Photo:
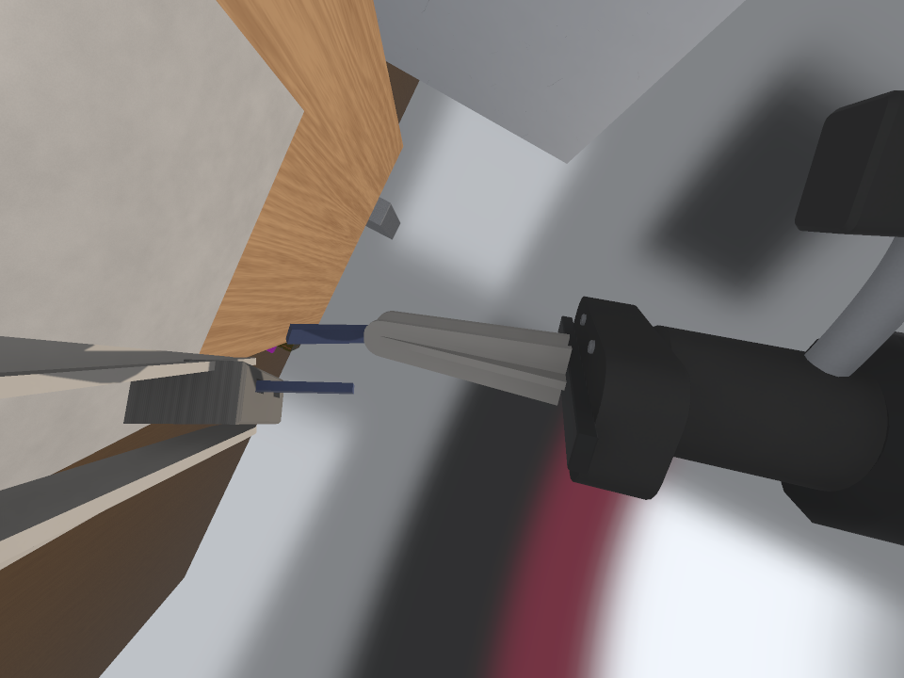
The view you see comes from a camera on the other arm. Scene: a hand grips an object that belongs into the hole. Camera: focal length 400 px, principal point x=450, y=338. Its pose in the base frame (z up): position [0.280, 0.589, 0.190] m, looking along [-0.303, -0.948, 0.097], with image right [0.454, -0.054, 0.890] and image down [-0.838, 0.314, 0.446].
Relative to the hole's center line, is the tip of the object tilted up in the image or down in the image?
down
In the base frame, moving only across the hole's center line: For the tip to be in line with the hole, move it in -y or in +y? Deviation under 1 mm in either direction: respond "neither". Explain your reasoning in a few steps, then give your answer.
Move down in the image ≈ 22.6 mm, along [-0.83, 0.38, 0.41]
Move away from the camera ≈ -4.0 mm, along [-0.43, -0.90, -0.03]
y: 22.6 × 0.38 + -4.0 × -0.9 = 12.2 mm
Final answer: +y
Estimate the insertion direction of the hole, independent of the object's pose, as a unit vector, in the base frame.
[-0.35, 0.20, -0.91]
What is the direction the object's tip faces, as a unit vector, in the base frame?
[-0.17, 0.63, -0.75]
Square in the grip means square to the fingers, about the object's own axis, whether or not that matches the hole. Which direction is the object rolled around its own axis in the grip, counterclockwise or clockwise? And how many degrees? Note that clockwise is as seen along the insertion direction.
17° counterclockwise
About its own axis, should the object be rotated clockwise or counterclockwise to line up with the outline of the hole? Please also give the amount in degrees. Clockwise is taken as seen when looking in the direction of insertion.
32° counterclockwise
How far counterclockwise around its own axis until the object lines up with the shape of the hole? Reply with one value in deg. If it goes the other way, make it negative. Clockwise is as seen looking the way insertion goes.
32
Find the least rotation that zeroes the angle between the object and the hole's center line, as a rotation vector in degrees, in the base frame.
[-25, 7, 11]
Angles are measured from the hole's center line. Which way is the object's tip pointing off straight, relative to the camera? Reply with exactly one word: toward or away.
toward
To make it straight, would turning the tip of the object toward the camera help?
No
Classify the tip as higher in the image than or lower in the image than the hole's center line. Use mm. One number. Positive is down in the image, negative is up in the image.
-22.6
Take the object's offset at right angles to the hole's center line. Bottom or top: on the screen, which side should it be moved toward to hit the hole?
bottom
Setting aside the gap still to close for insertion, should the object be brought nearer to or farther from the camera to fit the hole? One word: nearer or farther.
nearer
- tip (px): x=288, y=334
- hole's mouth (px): x=277, y=391
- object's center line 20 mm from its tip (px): x=336, y=334
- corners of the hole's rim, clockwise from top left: x=274, y=384, x=280, y=387, x=279, y=398, x=273, y=396
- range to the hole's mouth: 16.9 cm
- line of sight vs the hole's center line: 77°
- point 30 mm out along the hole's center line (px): x=357, y=393
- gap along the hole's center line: 2.1 mm
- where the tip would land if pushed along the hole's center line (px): x=283, y=333
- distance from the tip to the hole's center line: 23.0 mm
